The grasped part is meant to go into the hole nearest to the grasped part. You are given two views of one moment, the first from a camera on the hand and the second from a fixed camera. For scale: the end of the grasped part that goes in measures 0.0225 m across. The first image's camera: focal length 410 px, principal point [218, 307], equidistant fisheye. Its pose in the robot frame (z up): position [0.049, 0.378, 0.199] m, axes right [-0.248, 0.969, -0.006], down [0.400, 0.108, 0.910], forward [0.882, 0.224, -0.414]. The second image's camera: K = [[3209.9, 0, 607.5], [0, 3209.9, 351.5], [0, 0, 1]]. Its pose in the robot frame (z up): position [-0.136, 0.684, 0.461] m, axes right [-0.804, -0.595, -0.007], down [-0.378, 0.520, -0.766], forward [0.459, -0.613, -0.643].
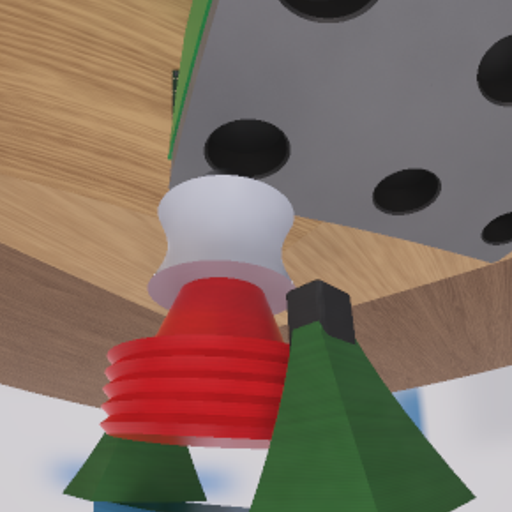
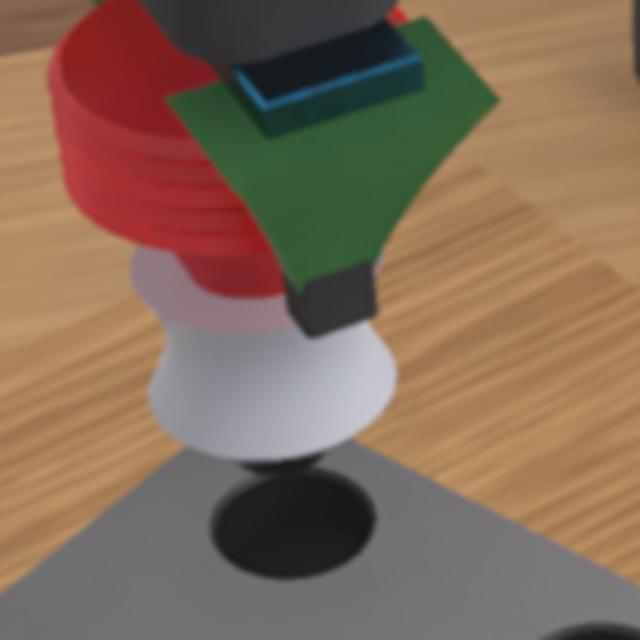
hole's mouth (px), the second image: [293, 522]
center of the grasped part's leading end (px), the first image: [227, 185]
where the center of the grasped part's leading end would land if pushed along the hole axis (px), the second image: [284, 490]
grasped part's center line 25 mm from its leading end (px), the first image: [224, 256]
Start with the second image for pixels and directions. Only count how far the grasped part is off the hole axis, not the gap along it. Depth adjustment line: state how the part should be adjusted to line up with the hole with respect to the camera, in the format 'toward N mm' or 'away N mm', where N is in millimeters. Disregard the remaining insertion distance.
toward 7.7 mm
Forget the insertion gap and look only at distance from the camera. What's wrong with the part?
Too far from the camera.
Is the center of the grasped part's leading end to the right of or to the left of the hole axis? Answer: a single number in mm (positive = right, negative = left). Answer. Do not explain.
-0.9
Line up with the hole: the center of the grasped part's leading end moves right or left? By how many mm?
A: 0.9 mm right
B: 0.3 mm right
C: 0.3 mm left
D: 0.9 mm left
A
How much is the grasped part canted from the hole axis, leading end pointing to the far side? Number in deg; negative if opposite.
-3
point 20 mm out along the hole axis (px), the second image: [284, 429]
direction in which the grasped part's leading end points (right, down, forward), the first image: [0.05, -0.93, 0.37]
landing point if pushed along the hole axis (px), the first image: [227, 161]
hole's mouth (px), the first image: [247, 152]
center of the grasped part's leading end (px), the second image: [280, 442]
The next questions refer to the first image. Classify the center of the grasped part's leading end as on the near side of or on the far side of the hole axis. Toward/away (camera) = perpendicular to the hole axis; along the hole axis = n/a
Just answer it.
far side
